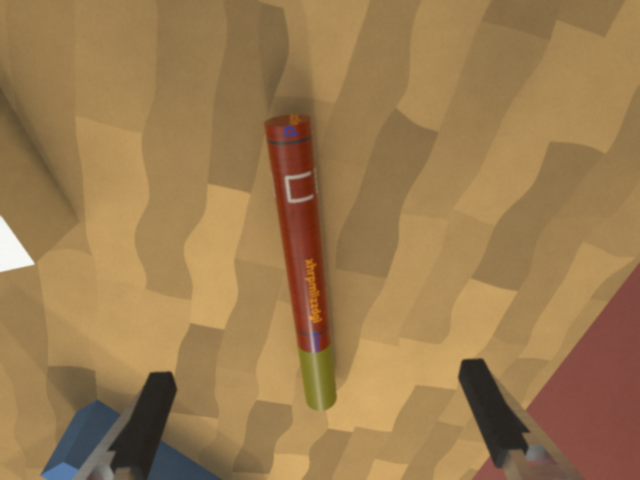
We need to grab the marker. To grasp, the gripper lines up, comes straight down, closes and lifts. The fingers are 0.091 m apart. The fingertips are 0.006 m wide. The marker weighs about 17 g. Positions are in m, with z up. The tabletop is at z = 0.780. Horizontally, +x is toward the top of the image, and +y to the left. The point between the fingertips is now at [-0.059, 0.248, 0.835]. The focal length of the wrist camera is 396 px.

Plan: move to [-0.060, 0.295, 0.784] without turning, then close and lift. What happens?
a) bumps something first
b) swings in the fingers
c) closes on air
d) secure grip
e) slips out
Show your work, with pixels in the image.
Open fingertips: [98, 287] and [310, 279]
Their height above the table: 0.004 m
Way in: a finger hits the marker at [312, 303].
Answer: a

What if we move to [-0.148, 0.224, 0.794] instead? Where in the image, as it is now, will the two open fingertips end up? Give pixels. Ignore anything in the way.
[274, 433] and [448, 425]

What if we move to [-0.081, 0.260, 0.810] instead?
[173, 367] and [399, 357]

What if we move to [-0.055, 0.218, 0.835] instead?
[267, 369] and [552, 357]
